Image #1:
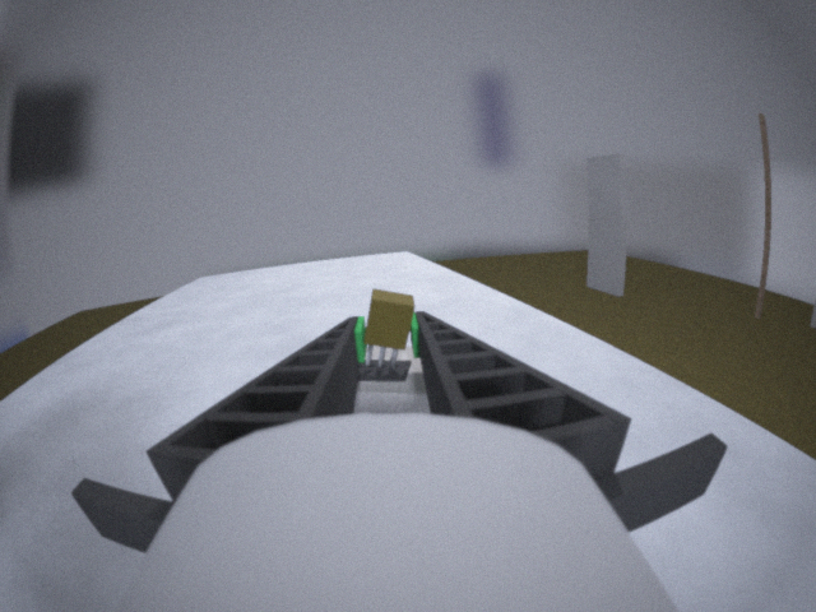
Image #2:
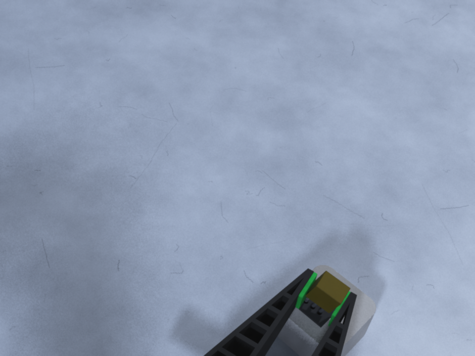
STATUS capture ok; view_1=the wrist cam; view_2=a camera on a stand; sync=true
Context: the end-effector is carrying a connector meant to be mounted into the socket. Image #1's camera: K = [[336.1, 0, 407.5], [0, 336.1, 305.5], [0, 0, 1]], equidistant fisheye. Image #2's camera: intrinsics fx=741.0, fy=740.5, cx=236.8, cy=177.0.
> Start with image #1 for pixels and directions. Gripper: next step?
Swing the connector's top 14° left and 9° farther from the camera, pivoting on its tip. Roll it 12° clockwise, as seen from its top. Move the connector 0.8 mm farther from the camera. Then slide it straight in.
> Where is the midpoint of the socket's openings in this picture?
(381, 368)
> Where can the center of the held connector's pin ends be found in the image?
(380, 362)
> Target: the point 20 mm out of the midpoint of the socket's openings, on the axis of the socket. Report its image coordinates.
(377, 323)
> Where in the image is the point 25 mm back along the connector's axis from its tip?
(391, 307)
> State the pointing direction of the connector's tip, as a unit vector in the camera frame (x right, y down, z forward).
[-0.20, 0.90, 0.38]
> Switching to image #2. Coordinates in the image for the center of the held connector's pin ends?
(315, 302)
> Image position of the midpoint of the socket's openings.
(315, 304)
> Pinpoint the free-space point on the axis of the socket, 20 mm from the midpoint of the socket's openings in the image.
(321, 285)
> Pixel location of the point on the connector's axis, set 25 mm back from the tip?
(330, 289)
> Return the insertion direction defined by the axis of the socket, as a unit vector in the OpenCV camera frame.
[-0.09, 0.64, 0.76]
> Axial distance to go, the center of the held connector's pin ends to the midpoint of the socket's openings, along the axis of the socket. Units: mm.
3.4 mm
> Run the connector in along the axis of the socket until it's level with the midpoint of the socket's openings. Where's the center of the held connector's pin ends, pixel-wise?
(314, 305)
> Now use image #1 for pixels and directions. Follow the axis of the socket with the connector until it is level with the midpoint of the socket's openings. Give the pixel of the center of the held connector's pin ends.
(381, 369)
